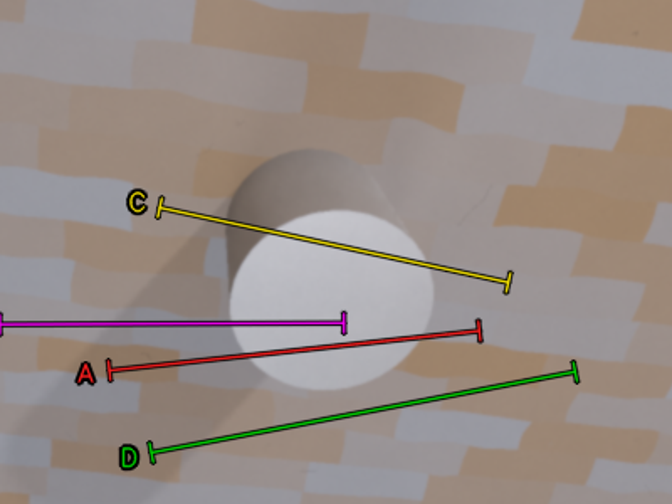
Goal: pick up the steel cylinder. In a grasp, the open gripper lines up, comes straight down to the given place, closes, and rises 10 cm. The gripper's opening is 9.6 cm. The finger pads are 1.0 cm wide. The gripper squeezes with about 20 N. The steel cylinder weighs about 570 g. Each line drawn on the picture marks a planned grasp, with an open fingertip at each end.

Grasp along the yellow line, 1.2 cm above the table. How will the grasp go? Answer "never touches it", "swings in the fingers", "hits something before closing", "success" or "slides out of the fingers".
success
